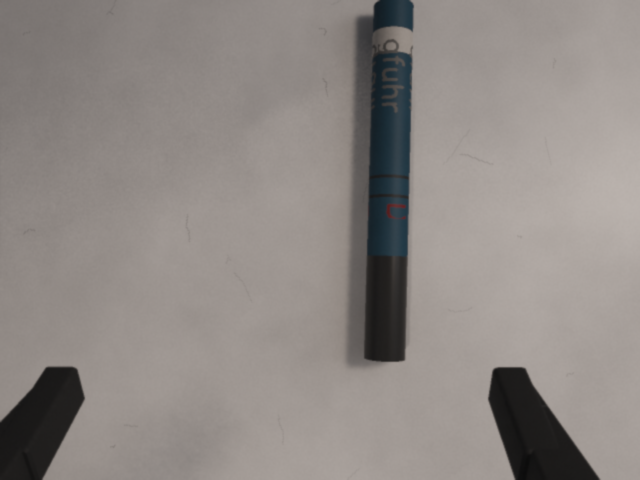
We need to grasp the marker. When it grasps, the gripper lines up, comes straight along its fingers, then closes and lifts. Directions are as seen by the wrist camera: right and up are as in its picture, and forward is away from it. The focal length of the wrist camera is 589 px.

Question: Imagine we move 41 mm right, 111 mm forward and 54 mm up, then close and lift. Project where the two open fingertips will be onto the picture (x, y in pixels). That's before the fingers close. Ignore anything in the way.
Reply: (298, 179) and (512, 178)

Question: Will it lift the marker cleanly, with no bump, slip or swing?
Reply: Yes.
